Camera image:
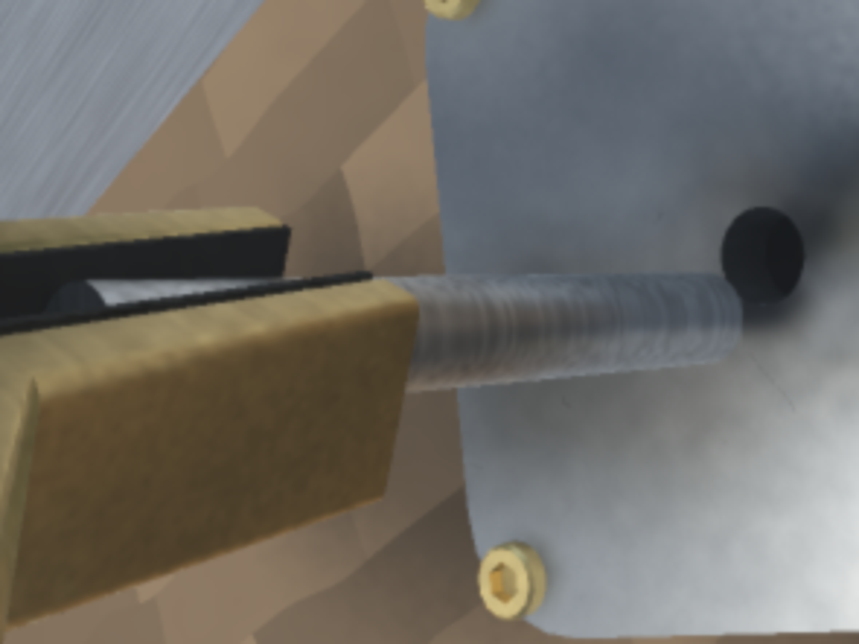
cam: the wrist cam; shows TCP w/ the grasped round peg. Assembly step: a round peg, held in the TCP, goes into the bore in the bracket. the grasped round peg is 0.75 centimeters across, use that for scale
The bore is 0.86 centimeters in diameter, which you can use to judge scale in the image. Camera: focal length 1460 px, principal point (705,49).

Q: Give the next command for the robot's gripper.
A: Swing the round peg's tail end 3 degrees closer to the camera, pivoting on its leading end. Move the round peg 5 mm up in the image and 2 mm closer to the camera. Then guide it straight in.
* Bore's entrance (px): (761,255)
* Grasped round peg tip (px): (706,317)
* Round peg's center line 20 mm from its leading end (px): (545,326)
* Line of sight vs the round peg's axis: 36 degrees
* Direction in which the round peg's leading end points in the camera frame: [0.59, 0.11, 0.80]
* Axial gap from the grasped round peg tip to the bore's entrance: 6 mm
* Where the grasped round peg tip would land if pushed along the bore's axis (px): (744,314)
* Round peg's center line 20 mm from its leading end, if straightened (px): (555,329)
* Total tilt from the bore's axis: 3 degrees
